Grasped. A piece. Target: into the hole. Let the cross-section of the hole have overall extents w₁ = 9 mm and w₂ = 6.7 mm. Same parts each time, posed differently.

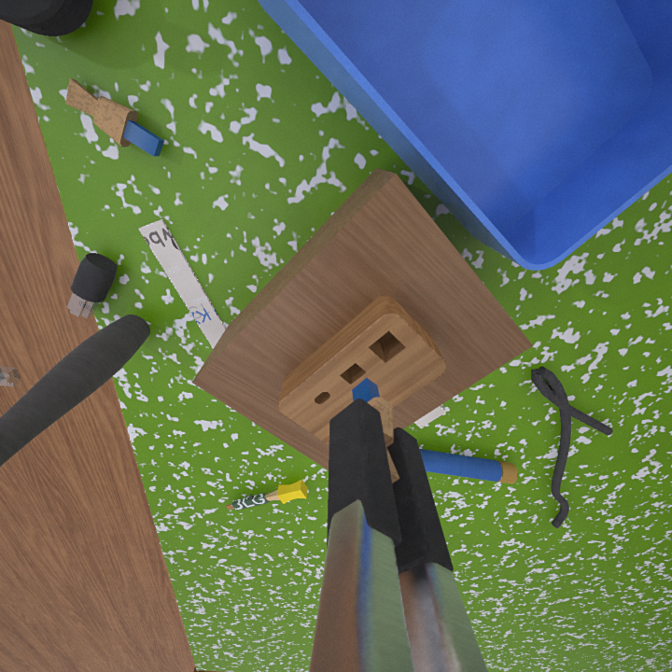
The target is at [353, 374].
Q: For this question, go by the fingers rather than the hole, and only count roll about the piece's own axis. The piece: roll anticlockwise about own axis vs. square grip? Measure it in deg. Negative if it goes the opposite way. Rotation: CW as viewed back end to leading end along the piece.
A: 0.7

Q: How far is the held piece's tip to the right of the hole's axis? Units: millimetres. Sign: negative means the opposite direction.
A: 3.9

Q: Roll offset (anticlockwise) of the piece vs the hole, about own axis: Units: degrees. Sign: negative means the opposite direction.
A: 2.9

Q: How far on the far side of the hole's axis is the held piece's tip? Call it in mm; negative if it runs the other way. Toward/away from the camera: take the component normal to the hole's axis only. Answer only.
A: -1.5

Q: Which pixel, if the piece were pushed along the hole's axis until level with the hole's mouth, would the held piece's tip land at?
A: [362, 370]

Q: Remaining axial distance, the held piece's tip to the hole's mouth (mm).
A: 10.7 mm

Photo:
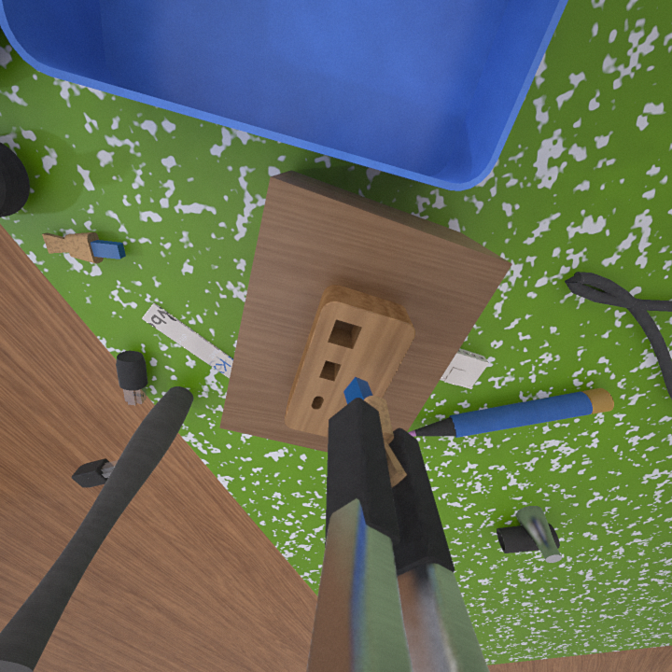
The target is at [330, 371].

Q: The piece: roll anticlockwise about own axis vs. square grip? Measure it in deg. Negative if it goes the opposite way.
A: 10.0

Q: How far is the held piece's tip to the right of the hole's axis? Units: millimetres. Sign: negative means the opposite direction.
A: 9.7

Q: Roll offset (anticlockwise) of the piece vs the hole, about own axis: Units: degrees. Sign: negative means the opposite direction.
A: -14.9

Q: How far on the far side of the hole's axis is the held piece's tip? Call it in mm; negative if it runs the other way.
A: -1.9

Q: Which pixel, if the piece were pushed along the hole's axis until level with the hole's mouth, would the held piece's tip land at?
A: [353, 366]

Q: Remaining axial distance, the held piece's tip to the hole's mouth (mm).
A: 12.3 mm
